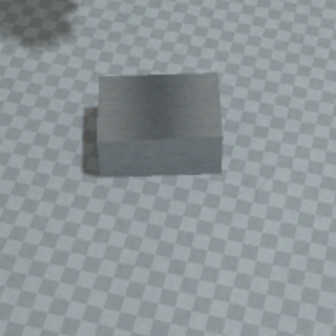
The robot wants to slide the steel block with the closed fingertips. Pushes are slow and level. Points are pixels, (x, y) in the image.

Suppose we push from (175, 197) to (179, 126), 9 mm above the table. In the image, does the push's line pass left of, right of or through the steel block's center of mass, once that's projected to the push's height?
Right of it

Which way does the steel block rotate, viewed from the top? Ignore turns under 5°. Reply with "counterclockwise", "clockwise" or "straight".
counterclockwise
